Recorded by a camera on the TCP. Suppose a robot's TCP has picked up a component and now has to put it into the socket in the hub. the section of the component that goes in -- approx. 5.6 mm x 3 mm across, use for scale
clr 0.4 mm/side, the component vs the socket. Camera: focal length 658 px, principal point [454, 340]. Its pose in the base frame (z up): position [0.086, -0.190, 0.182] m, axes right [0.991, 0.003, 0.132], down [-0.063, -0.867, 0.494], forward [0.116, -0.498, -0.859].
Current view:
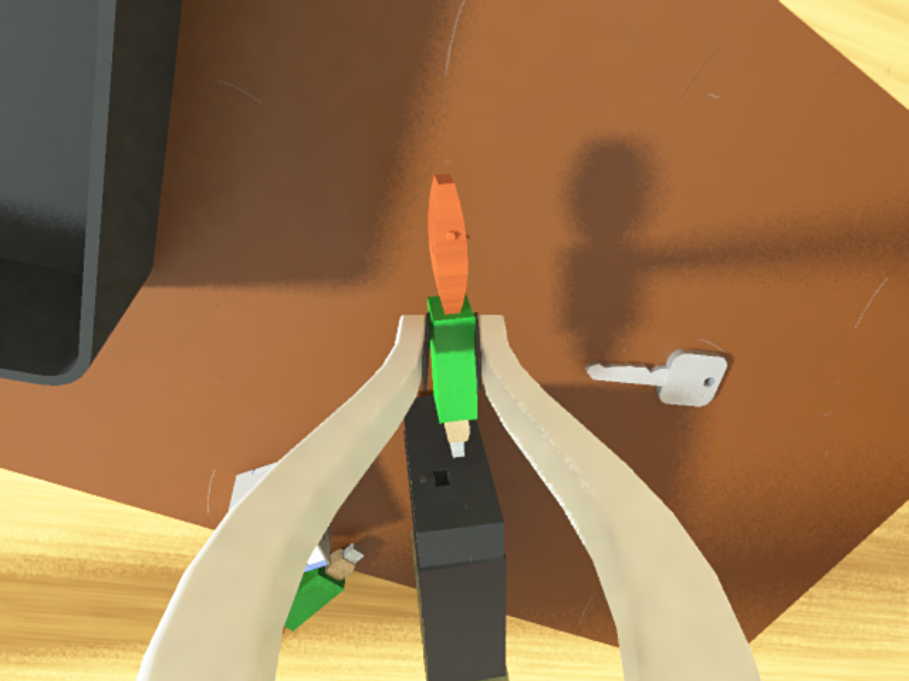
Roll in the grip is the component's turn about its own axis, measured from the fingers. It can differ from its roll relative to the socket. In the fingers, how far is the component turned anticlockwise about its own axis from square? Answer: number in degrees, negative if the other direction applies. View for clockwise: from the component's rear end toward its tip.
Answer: 8

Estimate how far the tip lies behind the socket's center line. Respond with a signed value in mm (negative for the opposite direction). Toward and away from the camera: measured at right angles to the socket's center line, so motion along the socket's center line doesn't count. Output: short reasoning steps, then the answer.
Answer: Tip at [457, 450], socket at [441, 477]
Gap along the axis ≈ 6.1 mm
Pushed straight in, it lands at [457, 467]
Its miss has a component of 8.9 px away from the viewer
Scale that way ≈ 2.43 px/mm
Offset = 8.9 / 2.43 = 3.7 mm
Answer: 3.7

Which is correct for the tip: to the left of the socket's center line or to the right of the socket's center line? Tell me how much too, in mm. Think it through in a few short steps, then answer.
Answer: Tip at [457, 450], socket at [441, 477]
Gap along the axis ≈ 6.1 mm
Pushed straight in, it lands at [457, 467]
Its miss has a component of 17.1 px to the right
Scale that way ≈ 3.6 px/mm
Offset = 17.1 / 3.6 = 4.8 mm
Answer: 4.8 mm right

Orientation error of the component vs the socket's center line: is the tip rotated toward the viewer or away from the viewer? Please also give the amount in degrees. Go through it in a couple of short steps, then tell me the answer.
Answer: Tip at [457, 450]
50 mm back along its center line: [449, 286]
If it were straight, that would be at [449, 286]
The difference has a component of 0.0 px toward the viewer
At about 1.81 px/mm, that's 0.0 / 1.81 = 0.0 mm
Its rear end leans asin(0.0 / 50) = 0° that way
Answer: 0°

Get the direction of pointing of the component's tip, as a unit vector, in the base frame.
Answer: [0.04, -1.00, 0.00]

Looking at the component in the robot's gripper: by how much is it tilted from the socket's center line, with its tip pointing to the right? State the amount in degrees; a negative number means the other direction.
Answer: 0

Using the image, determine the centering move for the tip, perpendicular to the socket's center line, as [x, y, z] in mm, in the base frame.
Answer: [-5.0, -0.2, 3.2]

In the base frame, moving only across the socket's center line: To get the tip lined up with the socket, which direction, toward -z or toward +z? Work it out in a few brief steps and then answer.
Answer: Move to the right ≈ -4.7 mm, along [1.00, 0.04, 0.09]
Move away from the viewer ≈ -3.7 mm, along [0.09, 0.00, -1.00]
z: -4.7 × 0.09 + -3.7 × -1.0 = 3.3 mm
Answer: +z
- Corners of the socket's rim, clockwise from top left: [433, 470], [446, 468], [449, 484], [435, 486]
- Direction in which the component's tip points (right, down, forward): [0.04, 0.86, 0.50]
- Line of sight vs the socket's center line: 48°
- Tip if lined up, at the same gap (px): [440, 460]
